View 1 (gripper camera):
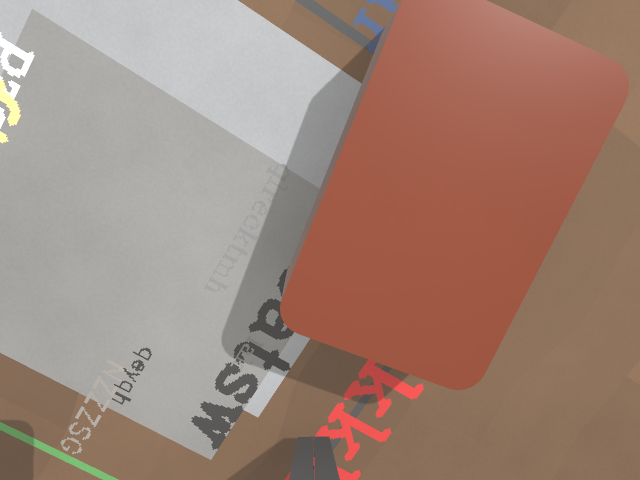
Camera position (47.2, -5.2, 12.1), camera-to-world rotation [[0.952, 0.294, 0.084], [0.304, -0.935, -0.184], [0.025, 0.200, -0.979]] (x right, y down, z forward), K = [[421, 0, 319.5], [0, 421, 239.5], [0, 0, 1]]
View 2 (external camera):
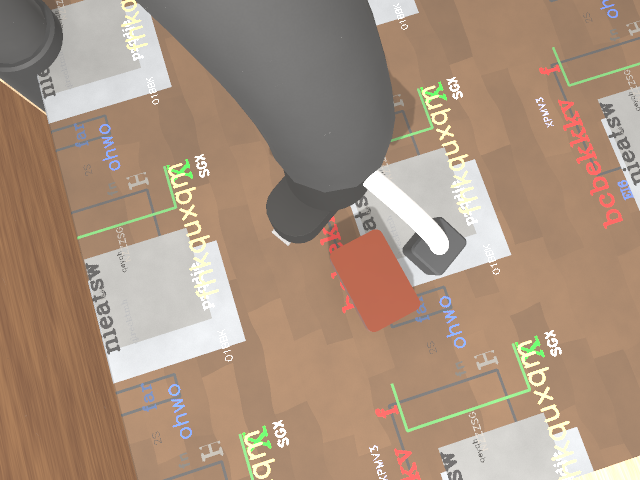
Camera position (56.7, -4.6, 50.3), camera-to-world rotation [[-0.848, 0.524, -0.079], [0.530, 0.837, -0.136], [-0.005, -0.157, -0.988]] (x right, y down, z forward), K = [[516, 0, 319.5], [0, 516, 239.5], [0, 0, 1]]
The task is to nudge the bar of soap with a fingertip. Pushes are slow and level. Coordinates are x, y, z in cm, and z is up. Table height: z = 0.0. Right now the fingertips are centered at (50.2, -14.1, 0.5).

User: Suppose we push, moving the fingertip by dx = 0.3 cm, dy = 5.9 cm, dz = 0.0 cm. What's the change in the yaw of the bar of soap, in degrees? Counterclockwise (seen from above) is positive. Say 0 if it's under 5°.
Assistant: 0

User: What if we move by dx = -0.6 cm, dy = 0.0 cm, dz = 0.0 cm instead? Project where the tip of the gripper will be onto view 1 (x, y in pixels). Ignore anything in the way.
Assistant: (294, 456)

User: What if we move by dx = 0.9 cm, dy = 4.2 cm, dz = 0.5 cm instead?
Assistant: (387, 355)

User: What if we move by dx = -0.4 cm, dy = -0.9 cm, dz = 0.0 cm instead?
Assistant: (294, 479)
